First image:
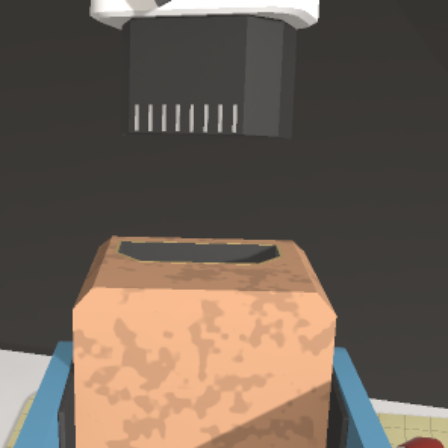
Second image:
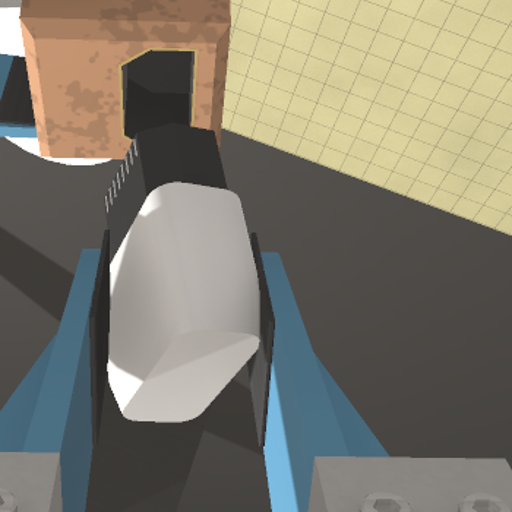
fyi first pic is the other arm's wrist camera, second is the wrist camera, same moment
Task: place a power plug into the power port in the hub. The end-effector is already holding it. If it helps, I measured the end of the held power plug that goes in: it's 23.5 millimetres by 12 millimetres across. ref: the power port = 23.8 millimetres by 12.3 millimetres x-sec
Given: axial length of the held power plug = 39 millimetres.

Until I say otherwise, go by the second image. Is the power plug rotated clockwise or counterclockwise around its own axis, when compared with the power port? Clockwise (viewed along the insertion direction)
clockwise

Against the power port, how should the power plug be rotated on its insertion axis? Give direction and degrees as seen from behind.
Anticlockwise 21°

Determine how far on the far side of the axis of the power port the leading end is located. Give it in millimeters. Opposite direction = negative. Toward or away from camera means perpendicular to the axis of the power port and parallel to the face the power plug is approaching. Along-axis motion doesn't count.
0

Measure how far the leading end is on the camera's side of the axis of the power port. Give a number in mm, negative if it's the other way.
0
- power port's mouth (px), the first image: (199, 252)
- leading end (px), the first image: (199, 137)
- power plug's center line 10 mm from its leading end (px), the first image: (202, 63)
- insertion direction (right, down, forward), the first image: [-0.03, 0.94, 0.35]
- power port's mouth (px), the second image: (157, 102)
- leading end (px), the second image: (153, 172)
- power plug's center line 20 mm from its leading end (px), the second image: (169, 269)
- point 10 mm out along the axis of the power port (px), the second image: (156, 144)
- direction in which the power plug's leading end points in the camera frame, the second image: [-0.15, -0.83, 0.54]
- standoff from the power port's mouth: 17 mm
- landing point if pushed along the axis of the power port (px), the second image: (155, 101)
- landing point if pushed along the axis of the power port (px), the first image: (196, 253)
